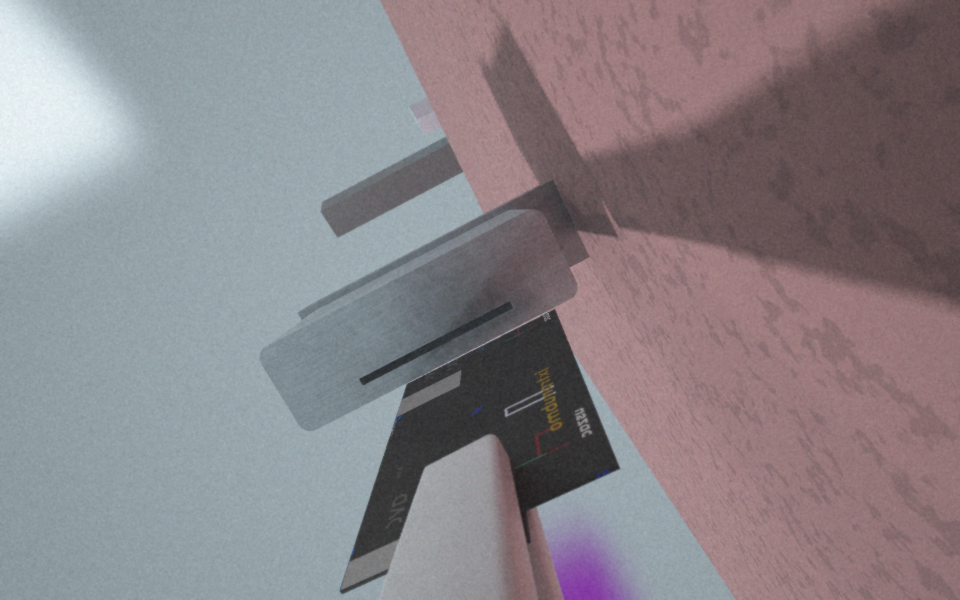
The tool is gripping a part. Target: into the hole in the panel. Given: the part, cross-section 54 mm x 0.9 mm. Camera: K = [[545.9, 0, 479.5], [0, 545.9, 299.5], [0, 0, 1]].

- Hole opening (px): (435, 343)
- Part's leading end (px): (479, 348)
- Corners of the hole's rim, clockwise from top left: (358, 378), (509, 301), (513, 308), (362, 385)
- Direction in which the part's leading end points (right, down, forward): [0.01, -0.28, 0.96]
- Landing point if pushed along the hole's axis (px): (479, 344)

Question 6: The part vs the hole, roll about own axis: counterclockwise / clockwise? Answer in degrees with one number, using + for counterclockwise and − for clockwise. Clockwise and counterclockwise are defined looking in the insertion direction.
2

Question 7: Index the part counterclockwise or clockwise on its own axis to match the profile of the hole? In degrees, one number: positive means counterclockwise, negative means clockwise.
-2

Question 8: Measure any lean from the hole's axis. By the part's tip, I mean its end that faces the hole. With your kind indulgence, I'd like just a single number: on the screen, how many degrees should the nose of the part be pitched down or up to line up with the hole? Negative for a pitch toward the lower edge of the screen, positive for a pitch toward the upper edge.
-7°

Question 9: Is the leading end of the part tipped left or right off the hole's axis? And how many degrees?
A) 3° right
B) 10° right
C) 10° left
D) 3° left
A
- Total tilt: 8°
